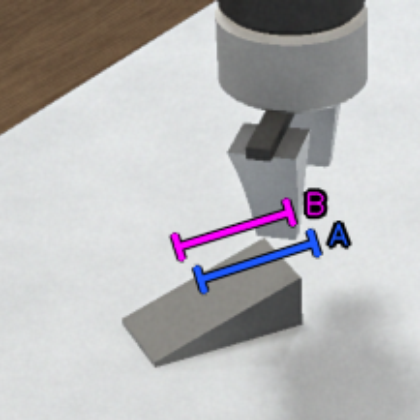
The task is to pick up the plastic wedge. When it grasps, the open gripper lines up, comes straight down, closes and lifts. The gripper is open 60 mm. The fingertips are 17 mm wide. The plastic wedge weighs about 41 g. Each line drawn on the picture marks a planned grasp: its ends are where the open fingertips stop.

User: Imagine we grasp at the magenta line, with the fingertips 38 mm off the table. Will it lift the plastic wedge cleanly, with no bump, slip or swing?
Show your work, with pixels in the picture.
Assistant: Open fingertips: (178, 247) and (289, 212)
Way in: clear.
Between the pads: nothing. They close 12 mm short of it.
Answer: No
